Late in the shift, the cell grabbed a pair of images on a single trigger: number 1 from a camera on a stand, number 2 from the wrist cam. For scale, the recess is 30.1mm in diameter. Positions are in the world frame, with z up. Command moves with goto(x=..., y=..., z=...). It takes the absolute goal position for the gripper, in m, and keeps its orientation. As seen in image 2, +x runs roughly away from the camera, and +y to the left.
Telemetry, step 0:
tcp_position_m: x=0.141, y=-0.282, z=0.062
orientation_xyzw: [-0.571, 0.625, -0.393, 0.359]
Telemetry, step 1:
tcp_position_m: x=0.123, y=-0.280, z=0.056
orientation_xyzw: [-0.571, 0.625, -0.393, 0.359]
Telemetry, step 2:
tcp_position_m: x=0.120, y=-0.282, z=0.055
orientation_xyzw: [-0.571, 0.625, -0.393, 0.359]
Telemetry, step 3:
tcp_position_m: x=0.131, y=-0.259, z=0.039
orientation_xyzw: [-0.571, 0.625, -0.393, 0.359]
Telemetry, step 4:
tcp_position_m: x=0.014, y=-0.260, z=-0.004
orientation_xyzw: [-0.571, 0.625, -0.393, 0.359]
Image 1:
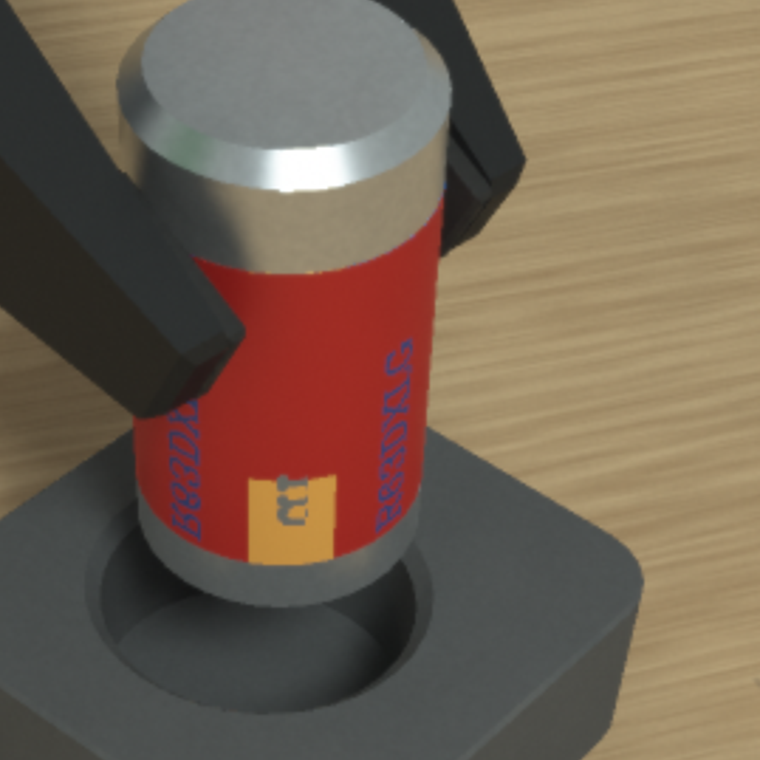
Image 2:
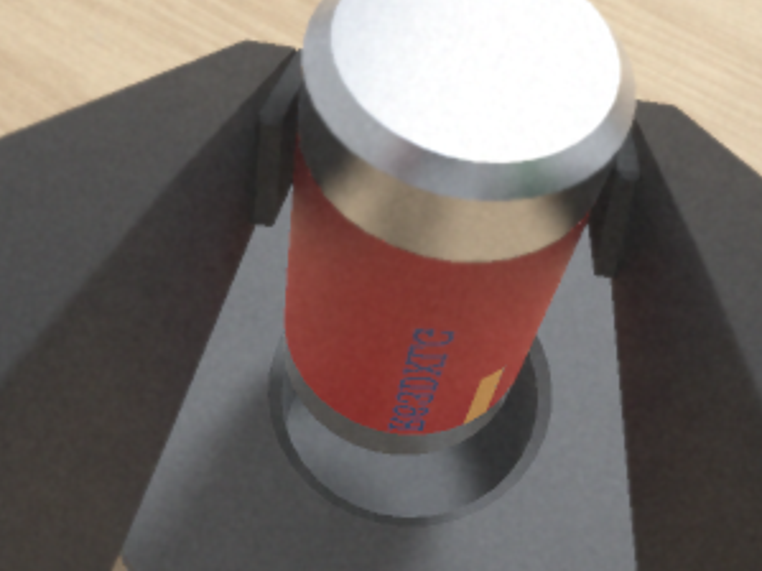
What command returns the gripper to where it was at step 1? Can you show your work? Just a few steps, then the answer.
Now at x=0.014, y=-0.260, z=-0.004
Move by x=0.109, y=-0.020, z=0.060
x: 0.014 + 0.109 = 0.123
y: -0.260 - 0.020 = -0.280
z: -0.004 + 0.060 = 0.056
Answer: goto(x=0.123, y=-0.280, z=0.056)
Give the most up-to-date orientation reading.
[-0.571, 0.625, -0.393, 0.359]
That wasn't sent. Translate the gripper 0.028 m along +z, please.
goto(x=0.014, y=-0.260, z=0.024)
